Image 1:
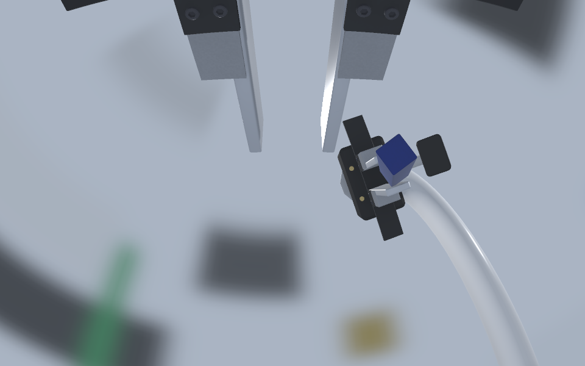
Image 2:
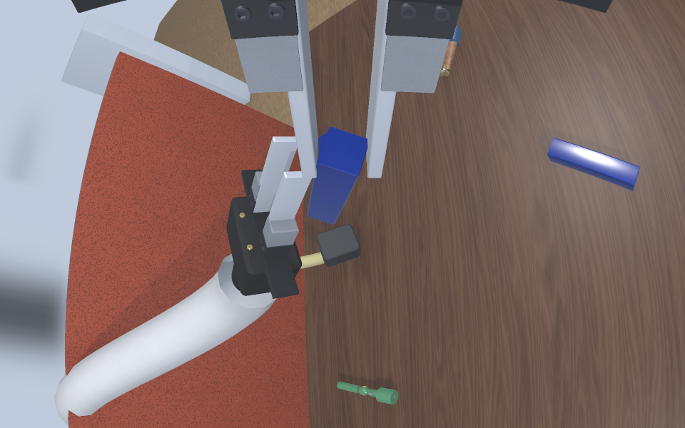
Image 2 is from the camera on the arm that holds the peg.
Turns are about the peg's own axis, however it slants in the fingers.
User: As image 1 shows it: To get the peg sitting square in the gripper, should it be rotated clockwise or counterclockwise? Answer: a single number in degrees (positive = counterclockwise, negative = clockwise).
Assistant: -17
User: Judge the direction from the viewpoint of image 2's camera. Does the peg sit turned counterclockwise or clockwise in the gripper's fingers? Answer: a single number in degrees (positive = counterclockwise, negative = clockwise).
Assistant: -17
